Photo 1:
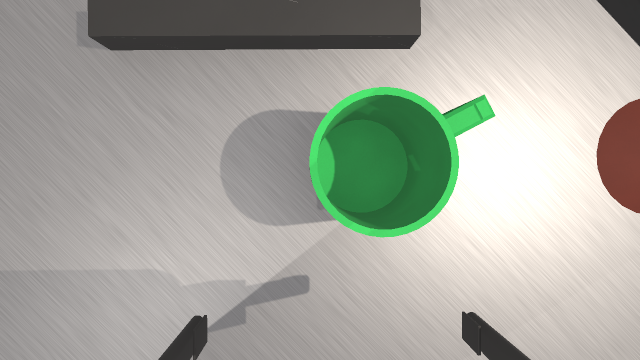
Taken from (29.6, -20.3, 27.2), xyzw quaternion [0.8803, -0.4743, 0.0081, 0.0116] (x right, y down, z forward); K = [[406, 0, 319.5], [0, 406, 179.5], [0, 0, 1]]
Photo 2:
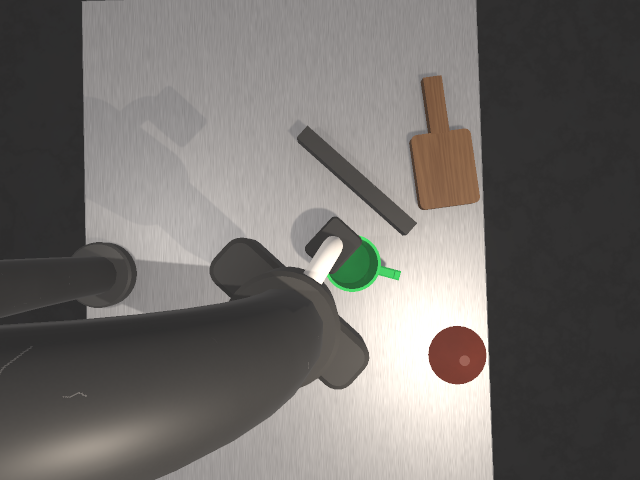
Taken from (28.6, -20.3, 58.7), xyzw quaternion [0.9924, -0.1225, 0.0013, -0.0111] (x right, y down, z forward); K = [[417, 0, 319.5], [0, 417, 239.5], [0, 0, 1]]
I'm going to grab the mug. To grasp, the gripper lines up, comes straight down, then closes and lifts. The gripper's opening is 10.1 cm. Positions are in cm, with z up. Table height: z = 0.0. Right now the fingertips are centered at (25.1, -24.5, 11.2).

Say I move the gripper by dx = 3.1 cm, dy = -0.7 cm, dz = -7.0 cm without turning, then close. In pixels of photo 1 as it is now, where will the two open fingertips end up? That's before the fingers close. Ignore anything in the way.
(278, 242) and (455, 241)

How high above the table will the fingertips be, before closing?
4.2 cm

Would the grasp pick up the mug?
No.
